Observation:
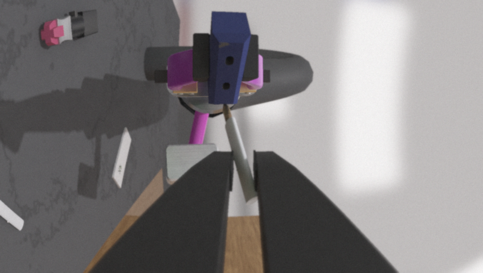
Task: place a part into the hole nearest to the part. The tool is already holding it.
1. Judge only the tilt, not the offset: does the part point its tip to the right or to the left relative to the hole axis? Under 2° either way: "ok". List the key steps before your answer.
Tip at (224, 104)
30 mm back along its center line: (245, 175)
If it were straight, that would be at (231, 177)
The difference has a component of 13.5 px to the right
At about 3.01 px/mm, that's 13.5 / 3.01 = 4.5 mm
Its rear end leans asin(4.5 / 30) = 9° that way, so its tip points to the left
Answer: left
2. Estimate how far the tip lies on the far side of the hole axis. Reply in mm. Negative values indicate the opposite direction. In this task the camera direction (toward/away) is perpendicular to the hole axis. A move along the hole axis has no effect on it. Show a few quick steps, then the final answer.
Tip at (224, 104), hole at (226, 86)
Gap along the axis ≈ 10.6 mm
Pushed straight in, it lands at (222, 84)
Its miss has a component of 1.8 px nearer to the camera
Scale that way ≈ 1.58 px/mm
Offset = 1.8 / 1.58 = 1.1 mm
Answer: -1.1
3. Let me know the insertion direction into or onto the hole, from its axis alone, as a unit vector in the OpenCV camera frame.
[-0.11, -0.86, 0.50]
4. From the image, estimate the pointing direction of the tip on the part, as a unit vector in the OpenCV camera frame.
[-0.26, -0.84, 0.48]
